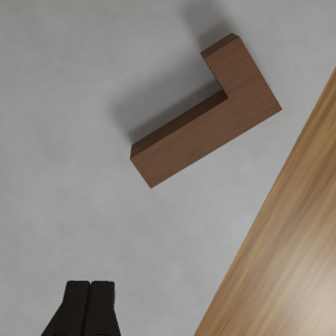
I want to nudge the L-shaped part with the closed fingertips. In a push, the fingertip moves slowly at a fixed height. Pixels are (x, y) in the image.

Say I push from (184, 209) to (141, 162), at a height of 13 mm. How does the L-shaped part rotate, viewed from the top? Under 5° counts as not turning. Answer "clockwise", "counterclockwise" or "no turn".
clockwise
